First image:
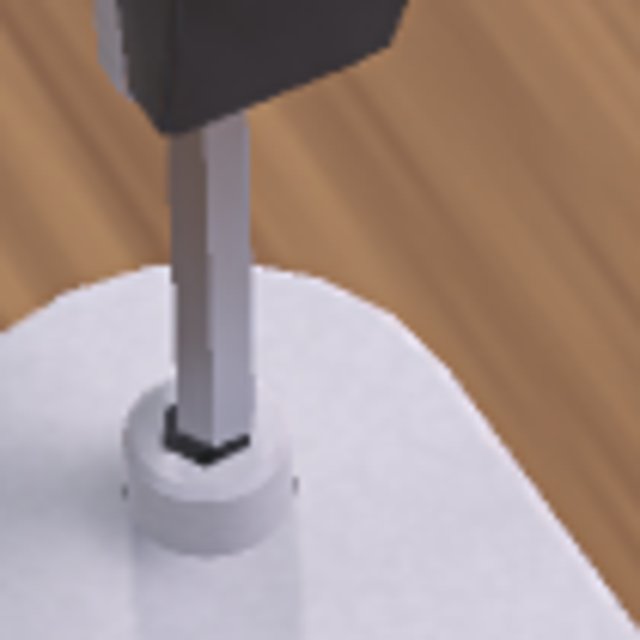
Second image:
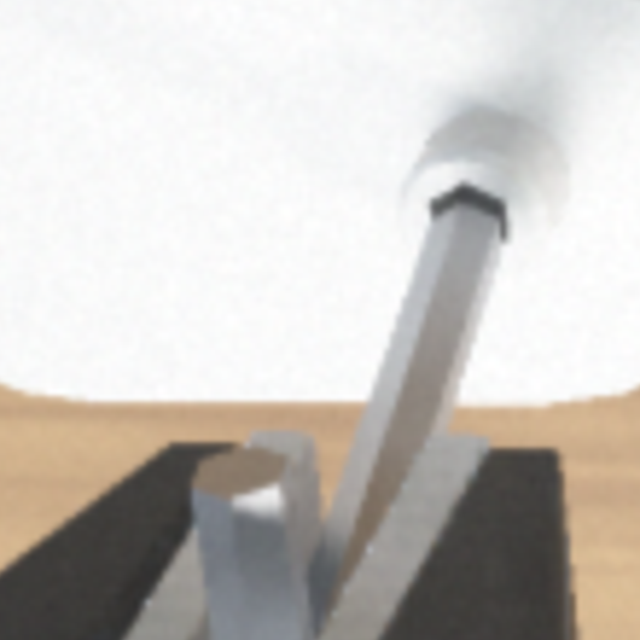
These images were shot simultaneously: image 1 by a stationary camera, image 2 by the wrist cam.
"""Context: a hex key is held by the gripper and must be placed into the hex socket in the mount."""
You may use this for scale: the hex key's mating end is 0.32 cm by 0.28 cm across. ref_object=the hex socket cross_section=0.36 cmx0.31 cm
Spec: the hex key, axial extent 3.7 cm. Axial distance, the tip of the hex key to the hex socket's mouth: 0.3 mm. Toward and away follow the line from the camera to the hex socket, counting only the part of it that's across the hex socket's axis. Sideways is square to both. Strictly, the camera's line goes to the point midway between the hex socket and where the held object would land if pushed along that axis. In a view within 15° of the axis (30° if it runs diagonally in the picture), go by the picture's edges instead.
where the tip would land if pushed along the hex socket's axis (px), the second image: (469, 231)
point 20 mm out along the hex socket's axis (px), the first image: (181, 80)
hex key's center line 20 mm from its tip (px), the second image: (372, 522)
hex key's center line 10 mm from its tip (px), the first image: (210, 224)
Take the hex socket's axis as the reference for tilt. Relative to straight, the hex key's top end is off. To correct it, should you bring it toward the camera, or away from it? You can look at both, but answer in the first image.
toward
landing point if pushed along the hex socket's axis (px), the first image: (217, 423)
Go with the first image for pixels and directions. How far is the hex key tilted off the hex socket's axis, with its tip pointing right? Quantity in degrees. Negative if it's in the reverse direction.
-1
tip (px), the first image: (216, 418)
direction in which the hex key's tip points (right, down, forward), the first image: [-0.02, 0.64, 0.76]
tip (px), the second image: (467, 235)
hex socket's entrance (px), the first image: (206, 428)
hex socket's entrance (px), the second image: (469, 221)
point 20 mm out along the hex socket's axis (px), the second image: (313, 471)
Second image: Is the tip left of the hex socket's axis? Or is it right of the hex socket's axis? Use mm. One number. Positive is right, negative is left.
+0.2
